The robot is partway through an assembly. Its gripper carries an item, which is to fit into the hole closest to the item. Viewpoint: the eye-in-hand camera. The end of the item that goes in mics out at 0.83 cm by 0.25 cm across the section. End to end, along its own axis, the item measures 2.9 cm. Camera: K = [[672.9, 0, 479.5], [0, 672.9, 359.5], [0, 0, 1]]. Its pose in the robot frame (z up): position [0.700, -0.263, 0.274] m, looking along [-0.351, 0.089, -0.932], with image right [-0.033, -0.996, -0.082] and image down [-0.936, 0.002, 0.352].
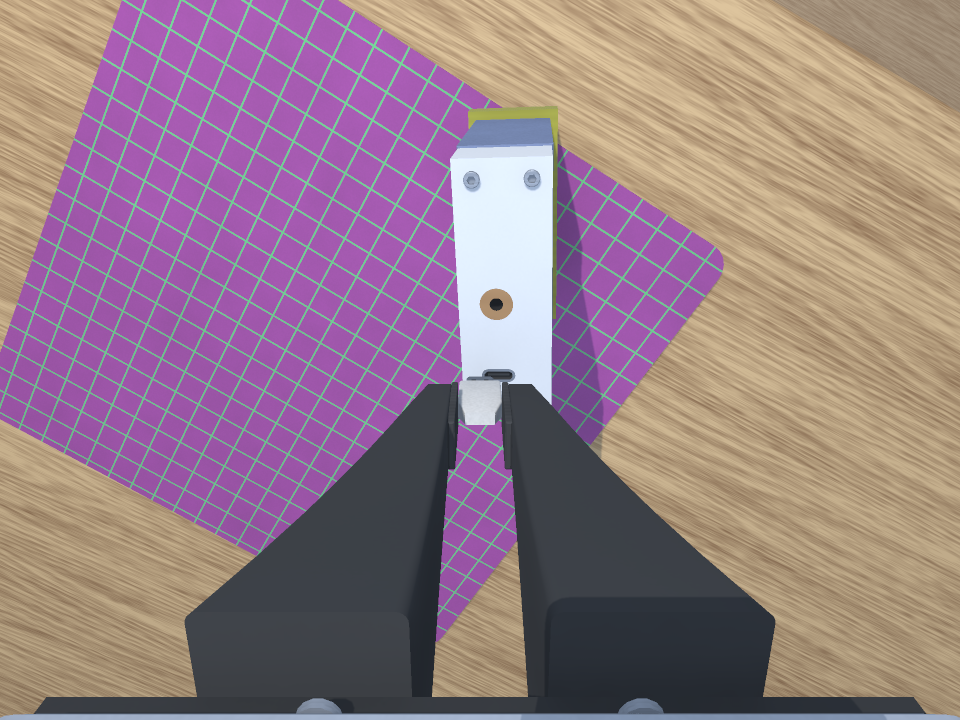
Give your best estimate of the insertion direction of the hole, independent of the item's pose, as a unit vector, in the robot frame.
[0.09, 0.00, -1.00]
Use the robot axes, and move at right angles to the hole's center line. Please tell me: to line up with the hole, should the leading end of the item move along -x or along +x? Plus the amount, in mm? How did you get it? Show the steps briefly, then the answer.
Move right ≈ 5.4 mm, along [-0.16, -0.99, -0.01]
Move to the far side ≈ -1.4 mm, along [-0.98, 0.16, -0.09]
x: 5.4 × -0.16 + -1.4 × -0.98 = 0.5 mm
=> 0.5 mm +x
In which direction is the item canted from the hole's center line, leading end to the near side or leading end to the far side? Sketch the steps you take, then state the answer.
Leading end at (480,380)
20 mm back along its center line: (480,405)
If it were straight, that would be at (474,413)
The difference has a component of 8.2 px to the near side
At about 3.14 px/mm, that's 8.2 / 3.14 = 2.6 mm
Its tail end leans asin(2.6 / 20) = 7° that way, so its leading end points to the far side
=> Far side
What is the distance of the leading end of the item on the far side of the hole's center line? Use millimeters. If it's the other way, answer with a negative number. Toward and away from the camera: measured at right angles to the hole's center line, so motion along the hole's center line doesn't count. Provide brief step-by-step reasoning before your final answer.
Leading end at (480,380), hole at (498,375)
Gap along the axis ≈ 2.0 mm
Pushed straight in, it lands at (480,377)
Its miss has a component of 4.2 px to the far side
Scale that way ≈ 2.91 px/mm
Offset = 4.2 / 2.91 = 1.4 mm
=> +1.4
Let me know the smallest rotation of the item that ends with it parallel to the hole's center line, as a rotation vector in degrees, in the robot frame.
[-5, -7, 0]
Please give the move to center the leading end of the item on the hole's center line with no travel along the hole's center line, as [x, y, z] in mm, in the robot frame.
[0.5, -5.6, 0.0]
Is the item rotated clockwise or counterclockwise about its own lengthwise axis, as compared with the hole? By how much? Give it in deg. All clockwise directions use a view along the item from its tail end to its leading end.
2° clockwise
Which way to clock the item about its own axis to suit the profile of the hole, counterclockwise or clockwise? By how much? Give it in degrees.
2° counterclockwise
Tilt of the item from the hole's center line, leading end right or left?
Left
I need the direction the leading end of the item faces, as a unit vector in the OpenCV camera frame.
[0.00, -0.32, 0.95]
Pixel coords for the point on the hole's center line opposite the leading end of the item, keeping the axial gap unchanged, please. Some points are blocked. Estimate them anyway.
(498,378)
